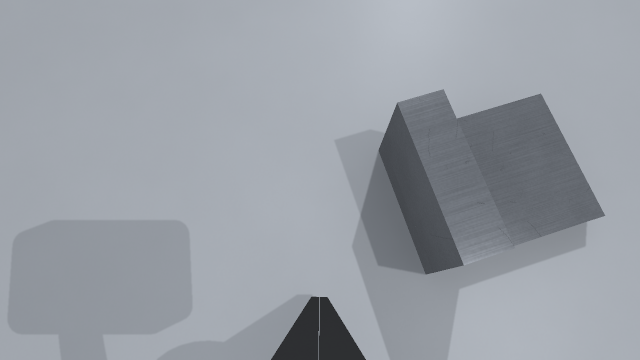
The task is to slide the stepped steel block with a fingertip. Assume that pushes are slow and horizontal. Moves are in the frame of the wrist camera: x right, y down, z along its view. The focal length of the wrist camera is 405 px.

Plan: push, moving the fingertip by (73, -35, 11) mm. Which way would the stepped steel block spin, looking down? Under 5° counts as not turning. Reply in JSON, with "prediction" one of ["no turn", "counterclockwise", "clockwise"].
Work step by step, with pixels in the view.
The push goes from (319, 308) to (500, 213).
In the view, it goes mostly right.
The center of mass is at (467, 182). Projected to the push's height, it's at (462, 186).
The push's line passes below the center of mass.
Pushing right, below the center of mass, turns it counterclockwise.
Answer: {"prediction": "counterclockwise"}
